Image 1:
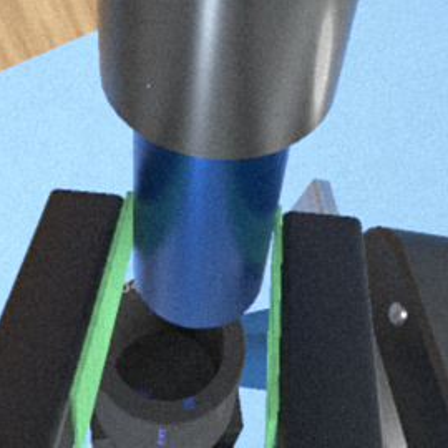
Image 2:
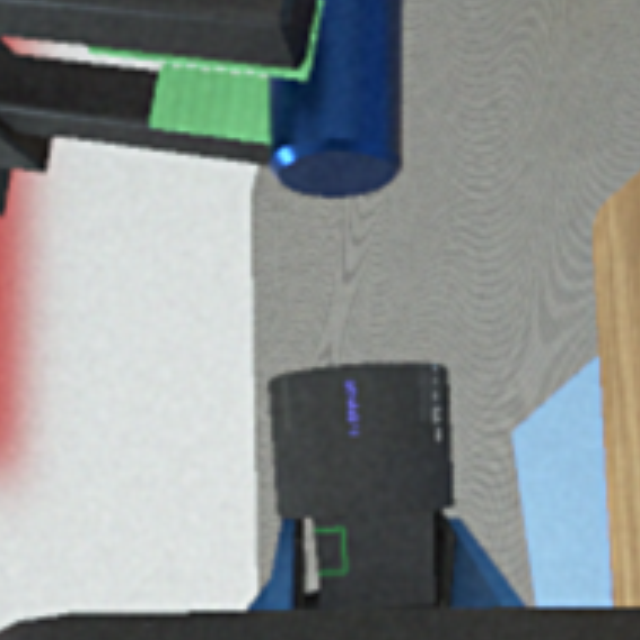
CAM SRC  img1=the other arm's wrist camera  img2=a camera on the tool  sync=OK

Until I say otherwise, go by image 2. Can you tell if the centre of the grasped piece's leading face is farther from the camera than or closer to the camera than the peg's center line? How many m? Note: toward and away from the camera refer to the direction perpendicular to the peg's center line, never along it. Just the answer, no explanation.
farther, 0.0039 m
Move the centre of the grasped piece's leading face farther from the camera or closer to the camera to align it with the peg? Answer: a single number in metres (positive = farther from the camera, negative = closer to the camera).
-0.0039
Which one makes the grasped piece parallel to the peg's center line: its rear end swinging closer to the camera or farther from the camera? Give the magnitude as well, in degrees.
0°
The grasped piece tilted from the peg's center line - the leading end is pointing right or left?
left
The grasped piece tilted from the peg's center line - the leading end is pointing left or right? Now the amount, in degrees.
left, 3°
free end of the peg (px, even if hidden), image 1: (198, 271)
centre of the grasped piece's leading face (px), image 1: (167, 342)
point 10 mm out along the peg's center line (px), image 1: (194, 303)
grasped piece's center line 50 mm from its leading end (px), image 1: (160, 434)
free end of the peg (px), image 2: (336, 176)
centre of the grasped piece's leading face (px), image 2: (357, 375)
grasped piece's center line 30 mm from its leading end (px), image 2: (367, 557)
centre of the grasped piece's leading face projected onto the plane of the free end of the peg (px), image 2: (357, 186)
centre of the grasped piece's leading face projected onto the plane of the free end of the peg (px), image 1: (172, 253)
